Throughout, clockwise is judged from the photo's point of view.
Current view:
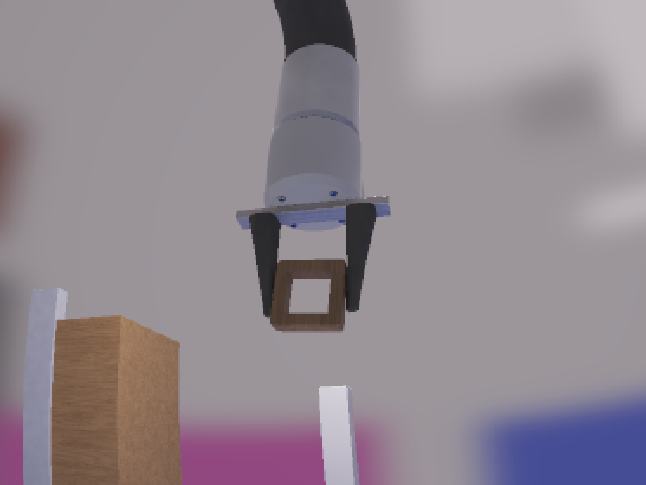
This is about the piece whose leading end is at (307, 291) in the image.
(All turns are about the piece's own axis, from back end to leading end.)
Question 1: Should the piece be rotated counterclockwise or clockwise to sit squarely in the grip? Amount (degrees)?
5 deg counterclockwise
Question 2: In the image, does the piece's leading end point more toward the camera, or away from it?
Toward
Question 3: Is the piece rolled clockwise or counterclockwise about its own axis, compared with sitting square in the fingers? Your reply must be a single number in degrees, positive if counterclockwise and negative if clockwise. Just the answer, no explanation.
-5
